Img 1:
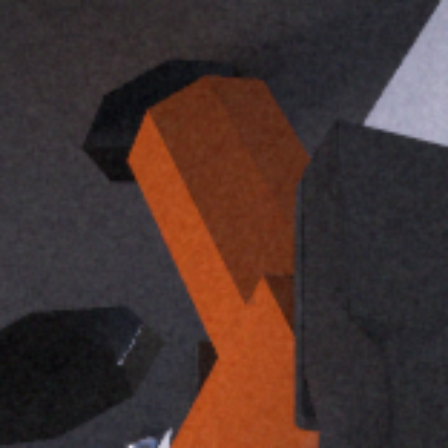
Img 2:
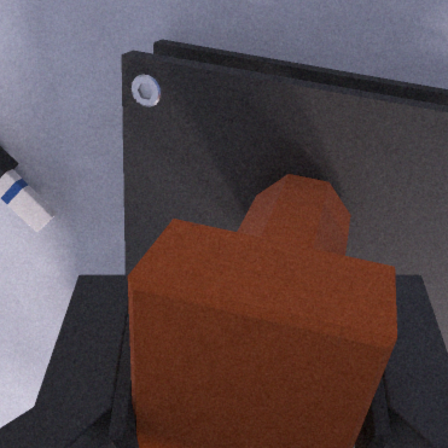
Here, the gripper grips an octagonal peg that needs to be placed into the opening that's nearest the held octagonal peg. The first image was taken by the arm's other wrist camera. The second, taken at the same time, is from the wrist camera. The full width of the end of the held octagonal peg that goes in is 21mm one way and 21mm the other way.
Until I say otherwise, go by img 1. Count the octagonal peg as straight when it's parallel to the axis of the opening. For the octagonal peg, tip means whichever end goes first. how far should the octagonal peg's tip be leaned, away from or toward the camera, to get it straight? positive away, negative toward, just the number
-4°

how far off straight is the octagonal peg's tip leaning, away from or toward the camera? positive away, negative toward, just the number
+4°

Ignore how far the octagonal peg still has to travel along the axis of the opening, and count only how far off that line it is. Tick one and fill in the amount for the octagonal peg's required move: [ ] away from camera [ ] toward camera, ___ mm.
Toward camera, 3.9 mm

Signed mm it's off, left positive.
-3.6 mm

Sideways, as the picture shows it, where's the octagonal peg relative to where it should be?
Too far right

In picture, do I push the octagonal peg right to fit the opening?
No
